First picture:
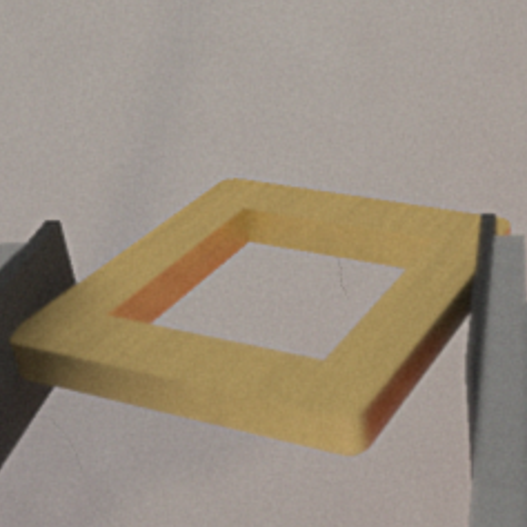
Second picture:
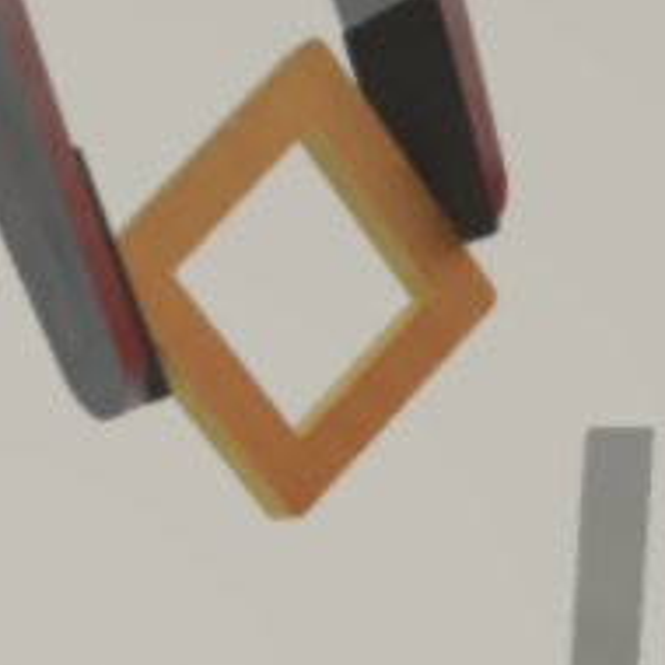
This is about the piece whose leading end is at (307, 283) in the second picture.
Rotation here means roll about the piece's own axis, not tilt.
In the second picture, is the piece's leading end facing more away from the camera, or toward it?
toward

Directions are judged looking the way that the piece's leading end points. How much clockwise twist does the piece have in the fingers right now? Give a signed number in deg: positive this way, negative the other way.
19
